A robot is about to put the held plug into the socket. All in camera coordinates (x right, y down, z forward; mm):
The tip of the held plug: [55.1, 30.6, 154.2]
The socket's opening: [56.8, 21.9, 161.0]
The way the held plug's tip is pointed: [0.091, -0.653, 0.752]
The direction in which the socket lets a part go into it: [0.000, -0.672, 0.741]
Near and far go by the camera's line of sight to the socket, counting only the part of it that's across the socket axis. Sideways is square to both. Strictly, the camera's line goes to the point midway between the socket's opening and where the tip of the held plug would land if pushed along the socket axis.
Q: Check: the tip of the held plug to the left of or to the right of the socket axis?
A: Left
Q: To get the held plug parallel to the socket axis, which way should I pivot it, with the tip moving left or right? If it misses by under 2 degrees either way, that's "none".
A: Left
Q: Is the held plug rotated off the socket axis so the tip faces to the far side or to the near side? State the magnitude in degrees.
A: Far side, 3 degrees
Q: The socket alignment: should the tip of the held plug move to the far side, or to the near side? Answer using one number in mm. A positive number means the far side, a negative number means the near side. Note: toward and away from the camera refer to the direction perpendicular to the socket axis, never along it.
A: -1.0
